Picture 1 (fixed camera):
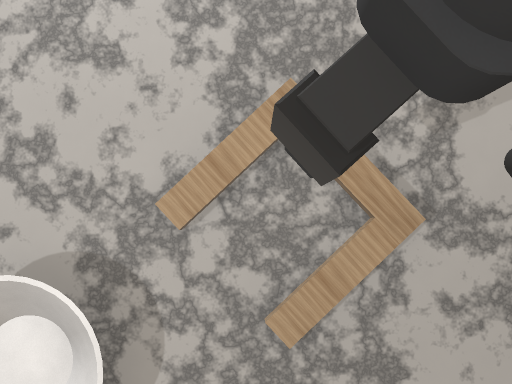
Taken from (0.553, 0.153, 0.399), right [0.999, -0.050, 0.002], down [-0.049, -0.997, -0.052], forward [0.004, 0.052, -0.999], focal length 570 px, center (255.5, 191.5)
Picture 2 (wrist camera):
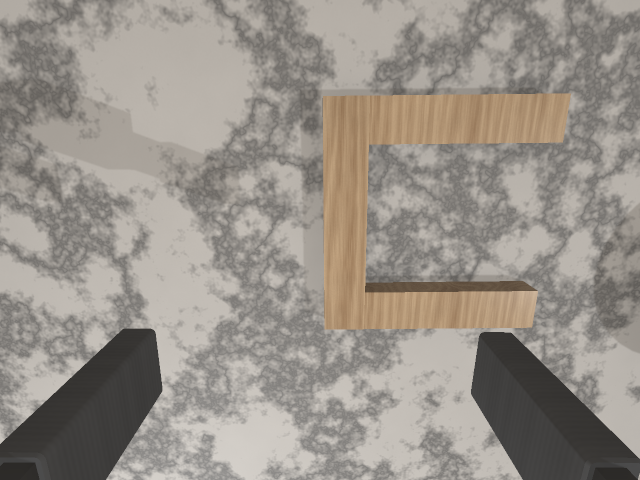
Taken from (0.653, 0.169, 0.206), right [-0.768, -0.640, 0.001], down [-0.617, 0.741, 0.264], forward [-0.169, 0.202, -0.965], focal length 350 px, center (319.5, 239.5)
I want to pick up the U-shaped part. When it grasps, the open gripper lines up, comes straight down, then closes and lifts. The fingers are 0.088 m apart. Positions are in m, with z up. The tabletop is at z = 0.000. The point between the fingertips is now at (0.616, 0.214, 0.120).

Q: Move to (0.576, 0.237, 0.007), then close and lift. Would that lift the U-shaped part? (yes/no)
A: no

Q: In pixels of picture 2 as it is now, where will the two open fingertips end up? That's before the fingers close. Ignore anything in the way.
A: (274, 313) and (414, 314)

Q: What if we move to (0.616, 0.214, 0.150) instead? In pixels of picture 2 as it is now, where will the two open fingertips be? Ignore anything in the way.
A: (93, 451) and (538, 455)

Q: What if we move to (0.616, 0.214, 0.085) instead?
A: (201, 305) and (434, 307)

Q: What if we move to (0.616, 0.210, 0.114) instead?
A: (177, 338) and (476, 341)
